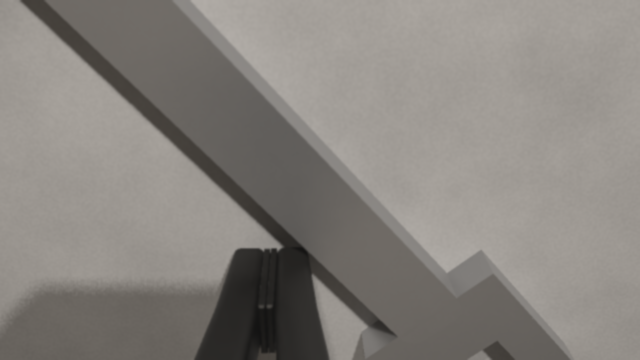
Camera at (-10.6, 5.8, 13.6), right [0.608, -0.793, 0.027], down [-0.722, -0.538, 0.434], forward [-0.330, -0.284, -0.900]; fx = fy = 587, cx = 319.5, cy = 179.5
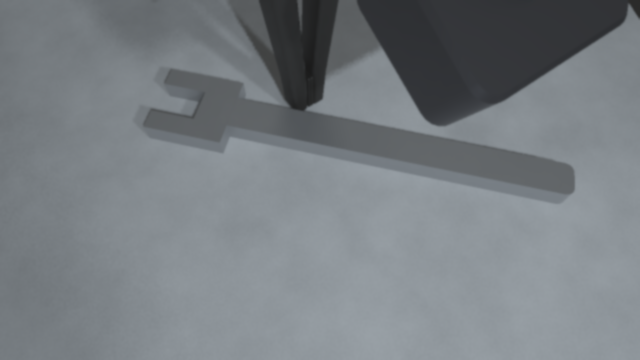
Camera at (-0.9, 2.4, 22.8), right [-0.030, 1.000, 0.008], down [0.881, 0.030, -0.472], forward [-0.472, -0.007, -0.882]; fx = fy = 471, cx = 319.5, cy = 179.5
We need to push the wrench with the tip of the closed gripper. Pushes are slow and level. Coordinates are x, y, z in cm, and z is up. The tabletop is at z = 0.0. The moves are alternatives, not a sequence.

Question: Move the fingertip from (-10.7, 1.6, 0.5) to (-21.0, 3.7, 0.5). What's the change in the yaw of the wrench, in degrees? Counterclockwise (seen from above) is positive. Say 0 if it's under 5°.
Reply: -28

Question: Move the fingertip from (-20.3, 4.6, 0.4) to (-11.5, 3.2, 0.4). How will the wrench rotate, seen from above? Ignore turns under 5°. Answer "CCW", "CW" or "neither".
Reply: CW

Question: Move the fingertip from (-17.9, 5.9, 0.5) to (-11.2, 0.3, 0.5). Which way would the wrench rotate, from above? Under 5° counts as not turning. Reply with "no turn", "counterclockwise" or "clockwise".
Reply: clockwise

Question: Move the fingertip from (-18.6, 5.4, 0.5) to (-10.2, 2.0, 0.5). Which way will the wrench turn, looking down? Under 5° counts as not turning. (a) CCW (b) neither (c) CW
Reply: c

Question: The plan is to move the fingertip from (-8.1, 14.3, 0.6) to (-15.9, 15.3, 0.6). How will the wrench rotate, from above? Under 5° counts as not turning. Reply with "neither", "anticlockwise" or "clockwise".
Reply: anticlockwise

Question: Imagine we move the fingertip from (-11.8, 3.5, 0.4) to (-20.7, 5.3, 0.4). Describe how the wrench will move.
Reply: It slides, and turns counterclockwise by about 35° (seen from above).
